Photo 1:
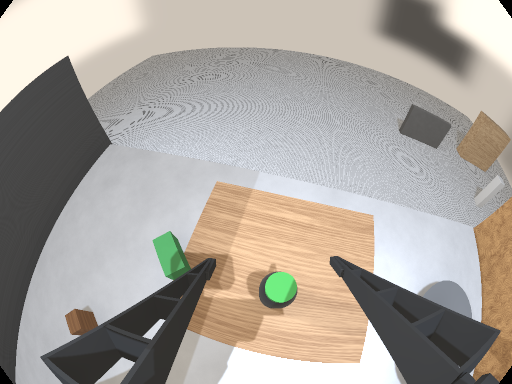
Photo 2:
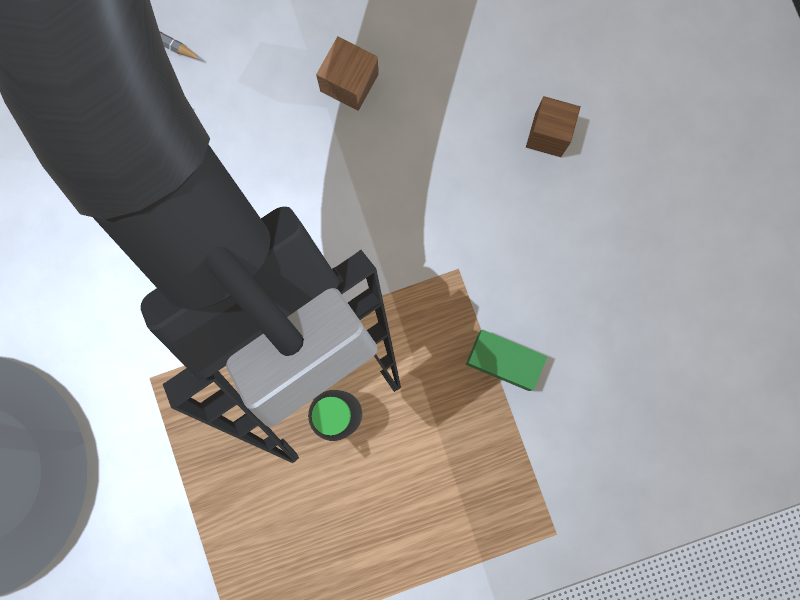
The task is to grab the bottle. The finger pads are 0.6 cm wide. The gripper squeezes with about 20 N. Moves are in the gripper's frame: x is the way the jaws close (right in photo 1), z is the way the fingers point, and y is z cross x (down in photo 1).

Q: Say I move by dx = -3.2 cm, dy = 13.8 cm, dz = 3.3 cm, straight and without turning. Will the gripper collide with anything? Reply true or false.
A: false

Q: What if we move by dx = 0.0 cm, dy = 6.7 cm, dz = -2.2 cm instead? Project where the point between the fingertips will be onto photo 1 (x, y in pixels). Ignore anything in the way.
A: (272, 352)

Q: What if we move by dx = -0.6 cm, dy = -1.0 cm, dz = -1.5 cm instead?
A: (265, 258)
